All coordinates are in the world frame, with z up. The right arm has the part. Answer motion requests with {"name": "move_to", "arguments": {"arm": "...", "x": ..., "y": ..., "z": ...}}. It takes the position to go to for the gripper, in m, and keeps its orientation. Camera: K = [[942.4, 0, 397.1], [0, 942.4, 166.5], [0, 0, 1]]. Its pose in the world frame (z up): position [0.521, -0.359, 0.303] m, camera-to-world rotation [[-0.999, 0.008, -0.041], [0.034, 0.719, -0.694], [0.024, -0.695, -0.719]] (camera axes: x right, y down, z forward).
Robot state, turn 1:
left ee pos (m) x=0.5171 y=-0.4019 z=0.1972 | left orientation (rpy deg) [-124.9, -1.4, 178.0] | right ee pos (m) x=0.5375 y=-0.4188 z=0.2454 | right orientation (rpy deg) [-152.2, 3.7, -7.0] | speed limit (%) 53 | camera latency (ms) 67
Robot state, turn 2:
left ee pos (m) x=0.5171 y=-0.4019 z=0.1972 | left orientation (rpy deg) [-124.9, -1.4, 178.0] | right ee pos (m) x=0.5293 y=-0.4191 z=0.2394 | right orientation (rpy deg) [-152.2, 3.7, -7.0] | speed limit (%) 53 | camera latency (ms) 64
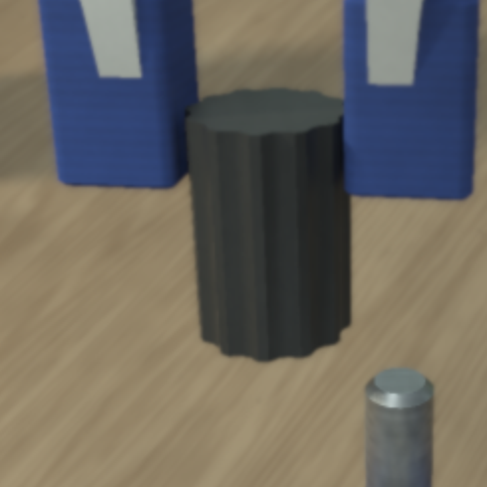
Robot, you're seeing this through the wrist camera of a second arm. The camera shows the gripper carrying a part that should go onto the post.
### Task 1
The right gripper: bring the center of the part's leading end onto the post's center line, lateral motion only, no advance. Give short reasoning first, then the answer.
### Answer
Now at x=0.5293 y=-0.4191 z=0.2394
Move by x=-0.0122 y=-0.0002 z=-0.0001
x: 0.5293 - 0.0122 = 0.5171
y: -0.4191 - 0.0002 = -0.4193
z: 0.2394 - 0.0001 = 0.2393
So: {"name": "move_to", "arguments": {"arm": "right", "x": 0.5171, "y": -0.4193, "z": 0.2393}}

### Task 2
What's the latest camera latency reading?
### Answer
64 ms
